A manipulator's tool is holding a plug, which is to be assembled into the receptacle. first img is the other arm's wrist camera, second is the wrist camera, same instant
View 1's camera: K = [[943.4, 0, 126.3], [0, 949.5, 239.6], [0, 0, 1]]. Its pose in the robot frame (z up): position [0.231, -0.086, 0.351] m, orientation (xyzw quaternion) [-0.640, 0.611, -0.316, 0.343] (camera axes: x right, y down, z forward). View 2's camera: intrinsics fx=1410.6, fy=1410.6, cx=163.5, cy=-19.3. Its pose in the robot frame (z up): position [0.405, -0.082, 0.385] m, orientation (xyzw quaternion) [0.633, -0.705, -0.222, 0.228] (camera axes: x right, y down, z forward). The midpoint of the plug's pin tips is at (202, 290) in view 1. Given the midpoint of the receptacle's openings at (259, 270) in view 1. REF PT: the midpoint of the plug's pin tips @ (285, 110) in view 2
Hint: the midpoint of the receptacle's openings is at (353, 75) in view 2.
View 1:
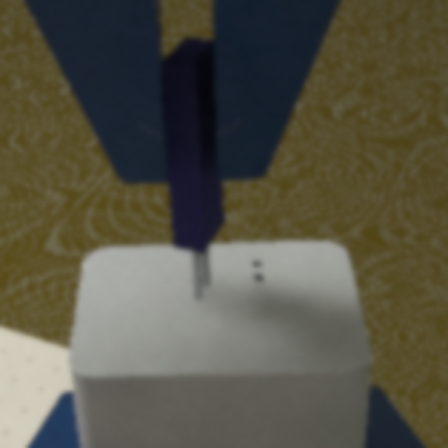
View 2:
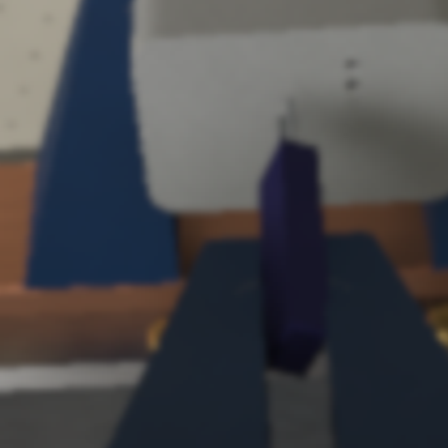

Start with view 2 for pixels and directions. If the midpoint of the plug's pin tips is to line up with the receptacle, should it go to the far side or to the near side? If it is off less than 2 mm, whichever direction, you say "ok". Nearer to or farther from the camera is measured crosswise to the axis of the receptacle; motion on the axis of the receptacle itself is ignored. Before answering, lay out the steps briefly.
View 2: tip at (285, 110), receptacle at (353, 75)
View 1: tip at (202, 290), receptacle at (259, 270)
Let g be the gap along the axis, d the offset away from view 2's camera, and s the offset to the right in view 2
s ≈ -6.6 mm
In view 2 it looks 2.5 mm out along the axis: 0.66 g + 0.75 d + 0.03 s = 2.5
In view 1 it looks -2.3 mm out along the axis: 0.81 g - 0.59 d + 0.06 s = -2.3
Solving: g = 0.2 mm, d = 3.5 mm
Answer: near side

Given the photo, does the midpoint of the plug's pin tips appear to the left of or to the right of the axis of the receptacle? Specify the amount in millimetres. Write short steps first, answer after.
Tip at (285, 110), receptacle at (353, 75)
Gap along the axis ≈ 0.2 mm
Pushed straight in, it lands at (285, 108)
Its miss has a component of 70.9 px left
Scale that way ≈ 10.78 px/mm
Offset = 70.9 / 10.78 = 6.6 mm
Answer: 6.6 mm left

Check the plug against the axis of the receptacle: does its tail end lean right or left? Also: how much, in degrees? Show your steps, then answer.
Tip at (285, 110)
20 mm back along its center line: (293, 273)
If it were straight, that would be at (296, 274)
The difference has a component of 3.2 px left
At about 12.11 px/mm, that's 3.2 / 12.11 = 0.3 mm
Its tail end leans asin(0.3 / 20) = 1° that way, so its tip points right
Answer: 1° left
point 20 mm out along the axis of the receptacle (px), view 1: (259, 109)
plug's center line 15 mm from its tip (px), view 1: (195, 172)
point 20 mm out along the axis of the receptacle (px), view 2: (374, 238)
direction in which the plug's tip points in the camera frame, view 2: [0.03, -0.60, 0.80]
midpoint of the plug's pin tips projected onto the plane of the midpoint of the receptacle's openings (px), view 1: (202, 291)
